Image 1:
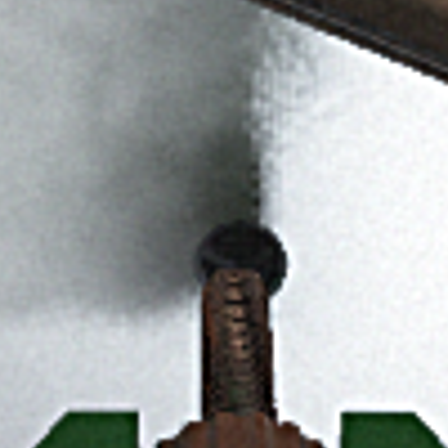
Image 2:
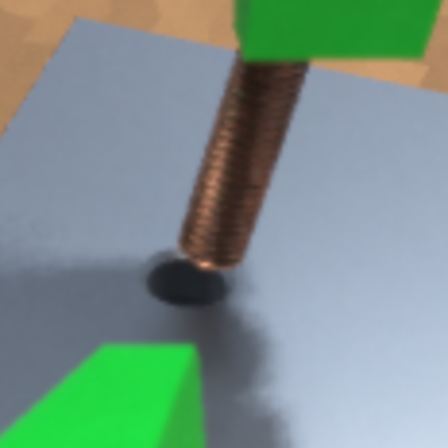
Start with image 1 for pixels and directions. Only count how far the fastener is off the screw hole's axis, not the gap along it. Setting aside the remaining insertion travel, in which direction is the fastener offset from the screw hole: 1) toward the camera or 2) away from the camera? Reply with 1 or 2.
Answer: 2
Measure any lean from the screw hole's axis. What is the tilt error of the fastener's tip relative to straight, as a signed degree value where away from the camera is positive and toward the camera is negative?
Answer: -10.4°
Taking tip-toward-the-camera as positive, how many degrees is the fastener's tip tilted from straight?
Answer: 10.4 degrees
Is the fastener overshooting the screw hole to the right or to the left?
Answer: left
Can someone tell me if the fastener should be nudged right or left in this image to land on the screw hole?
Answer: It should be nudged right.
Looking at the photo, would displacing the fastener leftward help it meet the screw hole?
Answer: No
